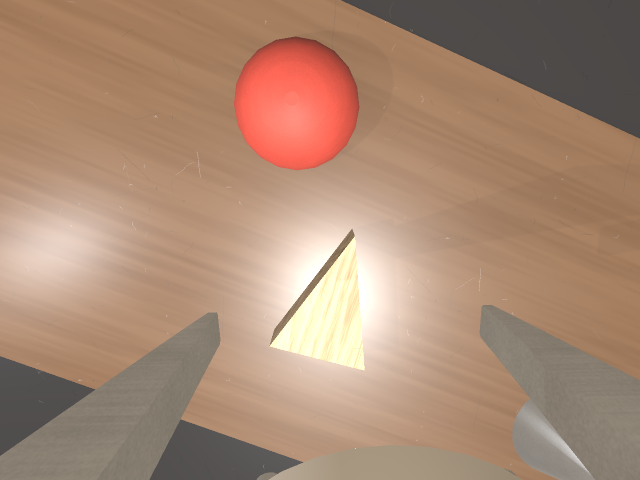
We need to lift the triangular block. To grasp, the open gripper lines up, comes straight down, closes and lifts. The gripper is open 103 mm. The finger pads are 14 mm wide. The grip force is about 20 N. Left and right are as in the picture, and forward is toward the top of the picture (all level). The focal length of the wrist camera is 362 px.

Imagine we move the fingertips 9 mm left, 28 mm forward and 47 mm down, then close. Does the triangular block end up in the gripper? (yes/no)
yes
